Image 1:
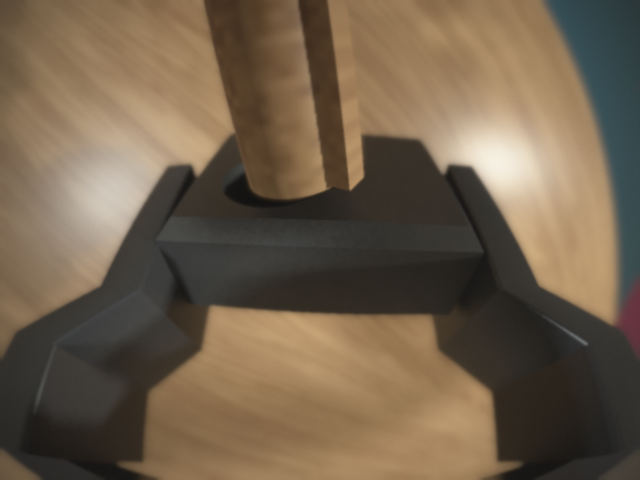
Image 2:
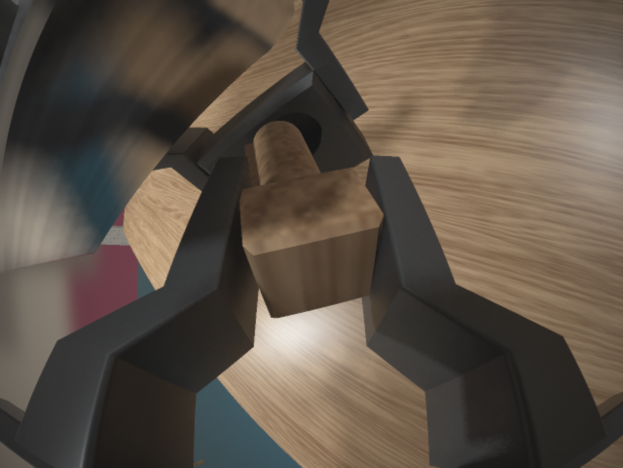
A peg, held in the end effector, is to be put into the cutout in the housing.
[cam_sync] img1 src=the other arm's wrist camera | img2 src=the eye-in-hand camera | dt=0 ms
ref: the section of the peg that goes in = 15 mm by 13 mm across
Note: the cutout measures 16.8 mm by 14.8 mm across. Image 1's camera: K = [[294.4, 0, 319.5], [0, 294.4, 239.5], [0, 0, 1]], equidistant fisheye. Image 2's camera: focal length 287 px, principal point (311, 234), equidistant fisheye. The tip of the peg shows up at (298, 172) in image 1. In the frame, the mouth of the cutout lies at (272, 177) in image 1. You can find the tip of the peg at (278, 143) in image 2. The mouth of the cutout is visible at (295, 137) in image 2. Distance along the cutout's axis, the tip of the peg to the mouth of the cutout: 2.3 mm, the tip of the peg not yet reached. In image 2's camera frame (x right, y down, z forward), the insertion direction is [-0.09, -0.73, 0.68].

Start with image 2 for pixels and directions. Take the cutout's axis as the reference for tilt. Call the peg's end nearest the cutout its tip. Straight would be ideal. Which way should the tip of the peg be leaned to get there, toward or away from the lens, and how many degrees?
Toward the lens, 3.0°
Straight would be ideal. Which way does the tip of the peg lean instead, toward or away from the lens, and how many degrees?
Away from the lens, 3.0°
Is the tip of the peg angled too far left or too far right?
Too far left
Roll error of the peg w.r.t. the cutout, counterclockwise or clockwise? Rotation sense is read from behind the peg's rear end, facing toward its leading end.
Clockwise
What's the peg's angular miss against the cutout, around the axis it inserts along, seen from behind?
31.3 degrees clockwise
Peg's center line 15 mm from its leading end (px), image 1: (276, 56)
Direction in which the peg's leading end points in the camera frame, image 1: [0.13, 0.76, 0.64]
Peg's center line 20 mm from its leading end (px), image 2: (291, 185)
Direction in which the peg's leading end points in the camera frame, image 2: [-0.23, -0.68, 0.70]
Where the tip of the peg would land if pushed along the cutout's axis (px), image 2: (278, 139)
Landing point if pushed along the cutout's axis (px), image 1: (298, 187)
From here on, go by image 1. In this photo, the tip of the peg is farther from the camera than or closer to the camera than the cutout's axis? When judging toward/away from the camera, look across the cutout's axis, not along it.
Closer
